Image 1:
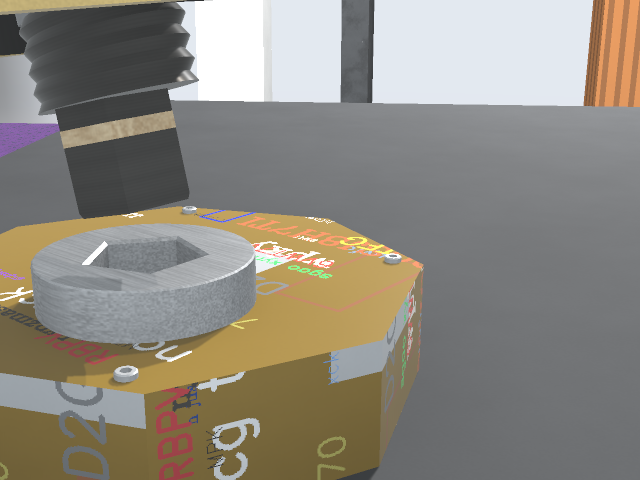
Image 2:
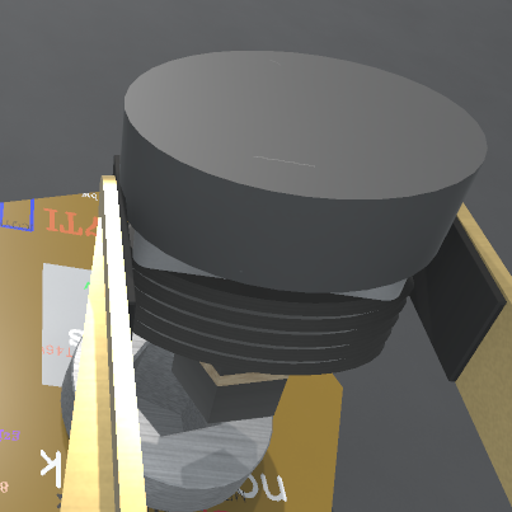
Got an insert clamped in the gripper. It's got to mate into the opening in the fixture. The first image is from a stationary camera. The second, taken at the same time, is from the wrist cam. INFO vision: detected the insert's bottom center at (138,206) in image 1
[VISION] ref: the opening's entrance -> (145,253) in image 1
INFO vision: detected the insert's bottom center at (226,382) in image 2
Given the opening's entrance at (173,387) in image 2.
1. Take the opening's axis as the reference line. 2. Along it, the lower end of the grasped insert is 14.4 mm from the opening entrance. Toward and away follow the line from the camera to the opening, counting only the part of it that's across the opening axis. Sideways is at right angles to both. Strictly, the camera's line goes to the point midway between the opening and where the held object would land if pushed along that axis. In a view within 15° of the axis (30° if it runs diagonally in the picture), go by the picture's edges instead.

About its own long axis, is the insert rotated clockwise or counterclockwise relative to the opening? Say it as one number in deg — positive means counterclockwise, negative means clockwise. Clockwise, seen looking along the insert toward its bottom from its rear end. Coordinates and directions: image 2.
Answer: -11
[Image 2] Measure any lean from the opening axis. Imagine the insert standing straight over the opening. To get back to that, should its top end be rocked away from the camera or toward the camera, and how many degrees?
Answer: Away from the camera, 8 degrees.
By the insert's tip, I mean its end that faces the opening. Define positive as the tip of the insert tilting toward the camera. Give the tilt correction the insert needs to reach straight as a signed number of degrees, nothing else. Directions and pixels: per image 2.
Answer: 8
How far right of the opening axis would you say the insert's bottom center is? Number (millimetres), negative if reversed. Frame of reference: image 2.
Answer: 10.0
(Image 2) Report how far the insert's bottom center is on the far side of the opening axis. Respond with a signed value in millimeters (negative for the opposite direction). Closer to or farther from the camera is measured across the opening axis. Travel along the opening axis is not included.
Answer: -2.0
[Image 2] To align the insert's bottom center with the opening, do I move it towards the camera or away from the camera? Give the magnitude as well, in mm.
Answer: away, 2.0 mm
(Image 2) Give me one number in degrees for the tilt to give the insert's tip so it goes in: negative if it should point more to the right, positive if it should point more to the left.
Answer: +10°
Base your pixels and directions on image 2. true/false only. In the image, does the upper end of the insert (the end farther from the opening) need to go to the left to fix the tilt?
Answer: false
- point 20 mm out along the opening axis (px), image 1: (140,173)
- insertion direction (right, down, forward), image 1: [0.00, 0.96, 0.29]
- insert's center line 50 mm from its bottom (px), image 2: (266,233)
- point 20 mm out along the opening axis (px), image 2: (200,339)
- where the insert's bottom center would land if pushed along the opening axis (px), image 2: (204,415)
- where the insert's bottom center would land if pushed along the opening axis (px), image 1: (142,266)
